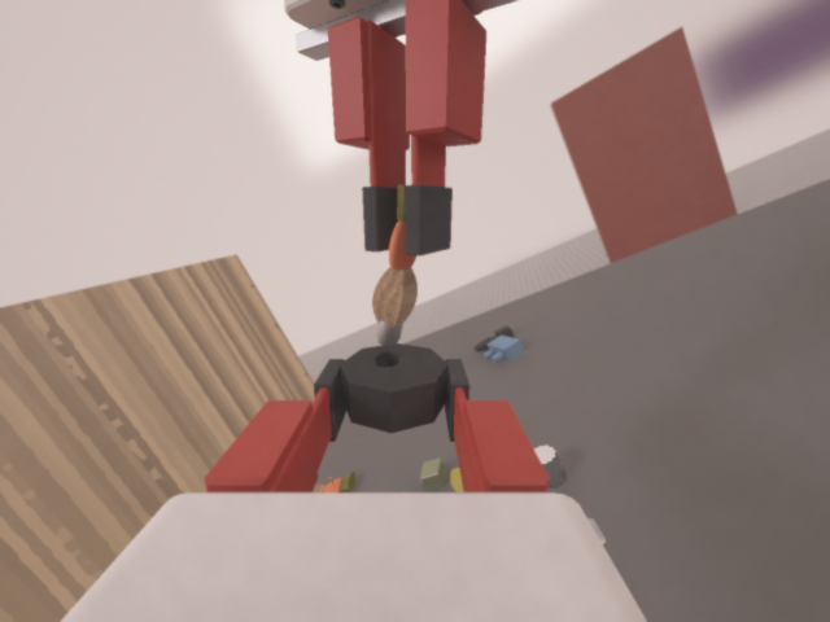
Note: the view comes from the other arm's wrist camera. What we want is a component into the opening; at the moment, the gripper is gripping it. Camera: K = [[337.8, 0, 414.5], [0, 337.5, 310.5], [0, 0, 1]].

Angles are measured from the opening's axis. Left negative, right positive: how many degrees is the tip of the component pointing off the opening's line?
-11°

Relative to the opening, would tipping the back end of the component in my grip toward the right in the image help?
No

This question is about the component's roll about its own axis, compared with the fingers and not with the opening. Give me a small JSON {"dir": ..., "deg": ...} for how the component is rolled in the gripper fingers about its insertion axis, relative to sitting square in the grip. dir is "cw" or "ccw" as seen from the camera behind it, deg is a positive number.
{"dir": "ccw", "deg": 10}

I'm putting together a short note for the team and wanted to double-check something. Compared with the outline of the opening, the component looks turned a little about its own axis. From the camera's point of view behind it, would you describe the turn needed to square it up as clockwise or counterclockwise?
Counterclockwise

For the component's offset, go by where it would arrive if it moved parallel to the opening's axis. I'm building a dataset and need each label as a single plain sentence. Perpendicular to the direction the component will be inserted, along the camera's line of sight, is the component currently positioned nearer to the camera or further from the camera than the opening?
It is positioned further from the camera.

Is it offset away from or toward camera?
Away

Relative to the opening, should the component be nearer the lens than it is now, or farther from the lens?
Nearer
